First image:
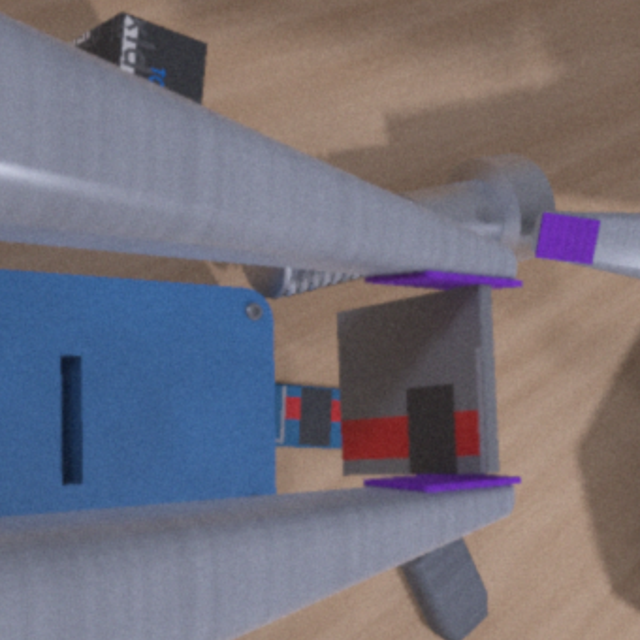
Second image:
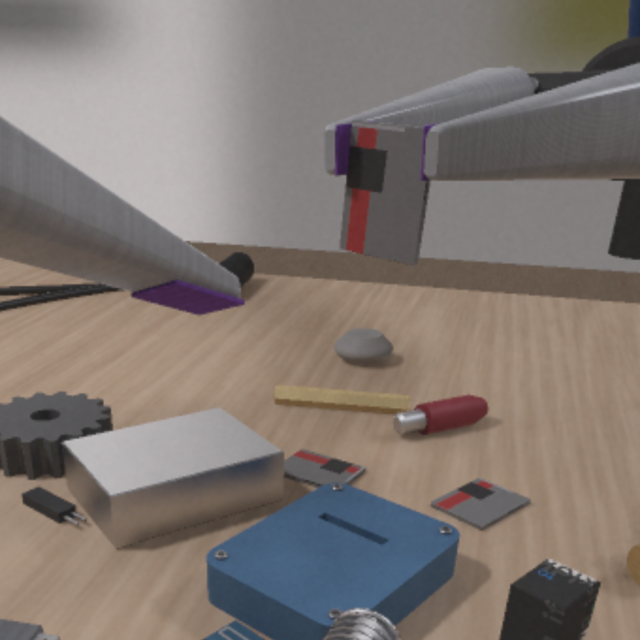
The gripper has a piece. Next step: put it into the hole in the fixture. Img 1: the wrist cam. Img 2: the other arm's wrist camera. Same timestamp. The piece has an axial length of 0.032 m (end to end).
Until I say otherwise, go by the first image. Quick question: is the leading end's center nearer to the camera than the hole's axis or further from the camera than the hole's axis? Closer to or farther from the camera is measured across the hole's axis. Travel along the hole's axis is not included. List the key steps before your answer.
The first image: leading end at [344, 393], hole at [71, 419]
The second image: leading end at [377, 256], hole at [352, 528]
Let g be the gap along the axis, d the offset away from the first image's camera, and s the offset downward in the first image
s ≈ -3.0 mm
In the first image it looks 36.7 mm out along the axis: 0.39 g + 0.92 d + 0.02 s = 36.7
In the second image it looks 73.4 mm out along the axis: 0.86 g - 0.43 d + 0.28 s = 73.4
Solving: g = 87.7 mm, d = 2.8 mm
So: further
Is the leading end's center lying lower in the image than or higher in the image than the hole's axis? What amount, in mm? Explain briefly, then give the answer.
Leading end at [344, 393], hole at [71, 419]
Gap along the axis ≈ 88.1 mm
Pushed straight in, it lands at [86, 404]
Its miss has a component of 14.7 px toward the top of the picture
Scale that way ≈ 4.93 px/mm
Offset = 14.7 / 4.93 = 3.0 mm
So: 3.0 mm higher
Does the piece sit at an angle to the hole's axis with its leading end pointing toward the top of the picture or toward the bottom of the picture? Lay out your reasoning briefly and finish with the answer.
Leading end at [344, 393]
30 mm back along its center line: [479, 378]
If it were straight, that would be at [484, 387]
The difference has a component of 9.1 px toward the top of the picture
At about 7.82 px/mm, that's 9.1 / 7.82 = 1.2 mm
Its back end leans asin(1.2 / 30) = 2° that way, so its leading end points toward the bottom of the picture
So: down
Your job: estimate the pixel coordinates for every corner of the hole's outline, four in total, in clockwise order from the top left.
[60, 354], [81, 355], [82, 484], [61, 485]
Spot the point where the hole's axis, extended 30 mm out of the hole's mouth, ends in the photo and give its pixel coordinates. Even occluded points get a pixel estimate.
[141, 418]
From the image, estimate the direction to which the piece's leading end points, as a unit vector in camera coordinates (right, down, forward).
[-0.71, 0.07, 0.70]
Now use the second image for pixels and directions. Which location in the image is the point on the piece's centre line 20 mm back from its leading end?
[387, 176]
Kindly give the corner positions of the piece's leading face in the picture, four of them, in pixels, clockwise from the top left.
[339, 249], [343, 248], [417, 264], [413, 265]
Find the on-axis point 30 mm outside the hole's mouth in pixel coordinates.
[359, 446]
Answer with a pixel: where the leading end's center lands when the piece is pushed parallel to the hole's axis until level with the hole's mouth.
[355, 535]
